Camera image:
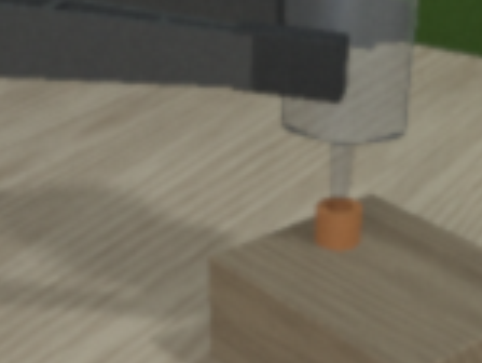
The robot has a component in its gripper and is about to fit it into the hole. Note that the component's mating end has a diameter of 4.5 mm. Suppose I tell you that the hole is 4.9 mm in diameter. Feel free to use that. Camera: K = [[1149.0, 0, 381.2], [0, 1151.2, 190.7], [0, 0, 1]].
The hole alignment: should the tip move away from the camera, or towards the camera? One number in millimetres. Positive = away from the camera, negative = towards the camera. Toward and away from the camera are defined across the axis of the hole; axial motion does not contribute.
-4.0

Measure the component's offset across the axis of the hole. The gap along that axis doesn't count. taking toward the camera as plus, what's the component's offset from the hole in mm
-4.0 mm

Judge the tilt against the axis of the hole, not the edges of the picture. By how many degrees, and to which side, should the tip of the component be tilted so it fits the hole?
2° to the right

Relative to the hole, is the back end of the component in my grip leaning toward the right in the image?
Yes

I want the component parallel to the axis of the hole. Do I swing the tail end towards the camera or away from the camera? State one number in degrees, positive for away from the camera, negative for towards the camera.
-9

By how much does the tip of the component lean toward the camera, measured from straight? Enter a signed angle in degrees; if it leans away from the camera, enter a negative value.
9°

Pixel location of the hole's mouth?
(339, 206)

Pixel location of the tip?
(339, 194)

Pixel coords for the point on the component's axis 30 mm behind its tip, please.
(350, 29)

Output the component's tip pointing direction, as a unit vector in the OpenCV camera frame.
[-0.07, 0.96, 0.28]

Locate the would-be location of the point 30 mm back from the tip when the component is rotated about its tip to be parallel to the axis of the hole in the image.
(344, 35)

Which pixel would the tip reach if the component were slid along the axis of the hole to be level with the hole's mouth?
(339, 196)
